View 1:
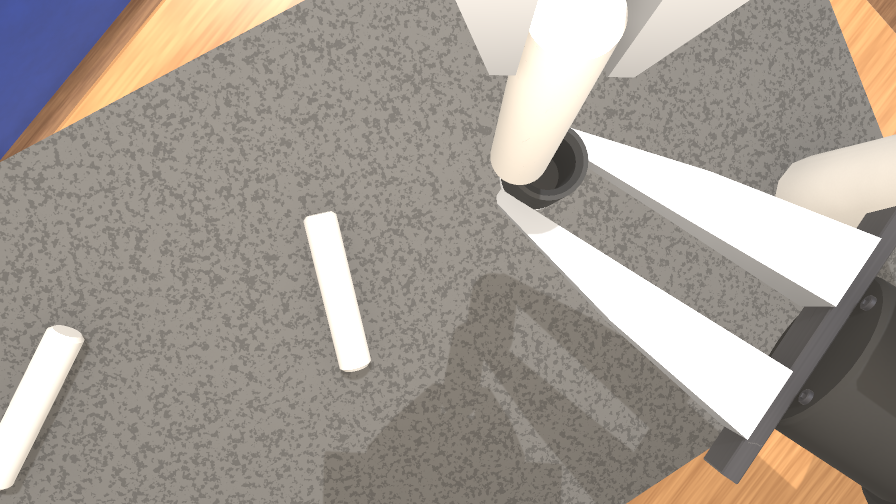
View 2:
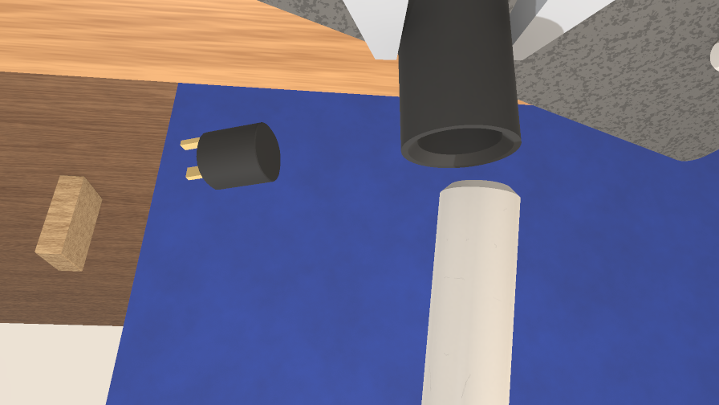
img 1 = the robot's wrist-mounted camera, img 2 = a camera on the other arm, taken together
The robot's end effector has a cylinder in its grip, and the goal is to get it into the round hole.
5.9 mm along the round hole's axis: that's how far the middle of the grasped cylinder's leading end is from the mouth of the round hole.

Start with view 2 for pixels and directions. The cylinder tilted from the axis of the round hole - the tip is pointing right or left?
Right
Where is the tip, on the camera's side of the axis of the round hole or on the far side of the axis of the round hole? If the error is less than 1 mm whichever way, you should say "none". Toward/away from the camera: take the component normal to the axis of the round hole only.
Far side
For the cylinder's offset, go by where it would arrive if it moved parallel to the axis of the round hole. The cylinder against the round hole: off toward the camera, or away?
away
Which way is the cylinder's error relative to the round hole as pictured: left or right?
Right
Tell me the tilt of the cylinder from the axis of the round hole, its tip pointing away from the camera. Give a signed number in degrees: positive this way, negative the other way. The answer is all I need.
-2
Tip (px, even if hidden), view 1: (518, 158)
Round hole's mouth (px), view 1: (548, 160)
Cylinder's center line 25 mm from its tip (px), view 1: (529, 129)
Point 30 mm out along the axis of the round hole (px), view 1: (566, 142)
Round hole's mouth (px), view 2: (459, 148)
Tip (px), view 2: (479, 187)
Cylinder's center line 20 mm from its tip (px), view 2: (473, 279)
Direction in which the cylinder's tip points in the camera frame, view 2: [0.11, -0.98, 0.18]
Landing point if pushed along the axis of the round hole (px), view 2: (478, 162)
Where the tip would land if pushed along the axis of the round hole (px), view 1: (516, 161)
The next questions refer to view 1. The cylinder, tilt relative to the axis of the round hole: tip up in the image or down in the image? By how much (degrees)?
8° down
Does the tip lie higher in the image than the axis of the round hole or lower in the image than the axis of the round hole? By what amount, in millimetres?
0 mm
